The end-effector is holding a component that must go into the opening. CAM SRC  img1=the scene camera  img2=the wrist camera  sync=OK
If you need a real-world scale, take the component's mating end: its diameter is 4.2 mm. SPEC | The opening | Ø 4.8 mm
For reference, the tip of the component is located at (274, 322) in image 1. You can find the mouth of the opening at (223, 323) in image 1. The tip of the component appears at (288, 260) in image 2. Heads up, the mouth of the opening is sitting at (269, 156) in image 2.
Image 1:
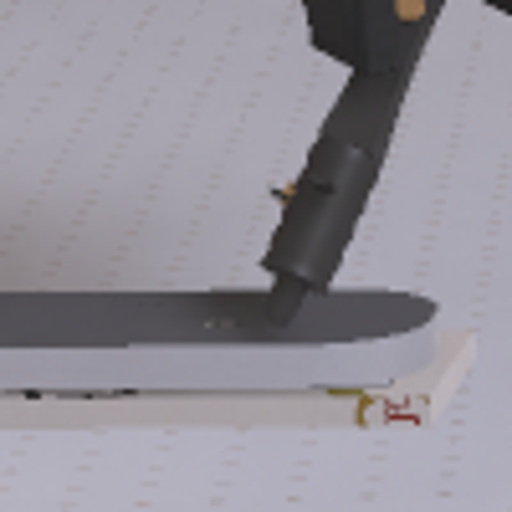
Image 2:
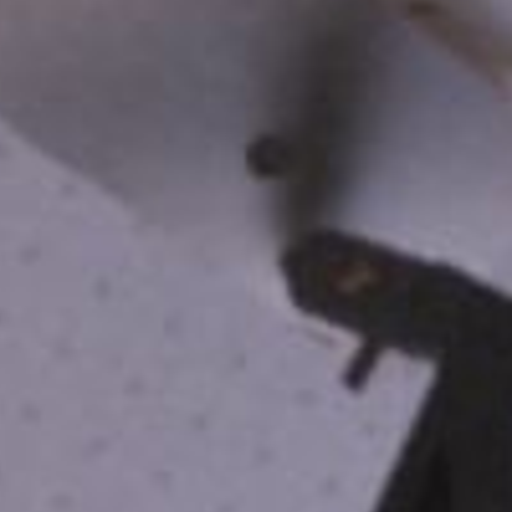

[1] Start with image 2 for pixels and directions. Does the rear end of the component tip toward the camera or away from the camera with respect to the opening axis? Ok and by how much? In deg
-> Toward, 1°
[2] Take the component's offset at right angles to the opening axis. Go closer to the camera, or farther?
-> Closer.
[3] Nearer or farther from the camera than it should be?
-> farther
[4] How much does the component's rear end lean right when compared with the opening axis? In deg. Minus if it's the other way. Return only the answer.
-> 34
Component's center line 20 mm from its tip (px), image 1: (341, 169)
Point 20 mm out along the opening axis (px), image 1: (213, 157)
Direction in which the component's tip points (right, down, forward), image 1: [-0.40, 0.92, -0.04]
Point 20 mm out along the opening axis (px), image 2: (280, 233)
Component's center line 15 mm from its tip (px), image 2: (387, 296)
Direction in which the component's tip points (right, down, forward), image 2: [-0.66, -0.29, 0.69]
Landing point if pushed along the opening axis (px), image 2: (287, 254)
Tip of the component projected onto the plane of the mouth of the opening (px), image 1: (275, 335)
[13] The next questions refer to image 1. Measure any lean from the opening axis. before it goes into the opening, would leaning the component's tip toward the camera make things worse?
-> yes
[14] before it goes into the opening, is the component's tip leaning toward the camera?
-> yes
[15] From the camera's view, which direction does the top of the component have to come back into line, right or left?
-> Left
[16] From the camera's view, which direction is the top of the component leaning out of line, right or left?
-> Right
